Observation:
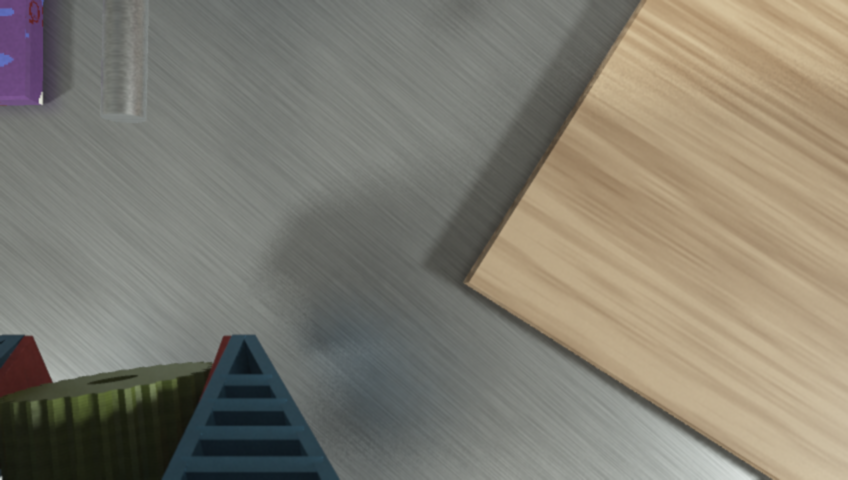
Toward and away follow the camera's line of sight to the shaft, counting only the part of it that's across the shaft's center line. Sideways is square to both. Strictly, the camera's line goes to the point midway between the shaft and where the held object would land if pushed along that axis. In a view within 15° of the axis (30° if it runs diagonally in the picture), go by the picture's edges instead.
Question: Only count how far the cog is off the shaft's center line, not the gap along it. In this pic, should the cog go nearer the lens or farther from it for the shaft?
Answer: Nearer
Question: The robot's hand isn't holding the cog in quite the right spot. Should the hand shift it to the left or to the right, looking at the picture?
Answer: It should shift it to the right.
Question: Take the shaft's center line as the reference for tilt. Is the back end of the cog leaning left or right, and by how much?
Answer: Right, 6°
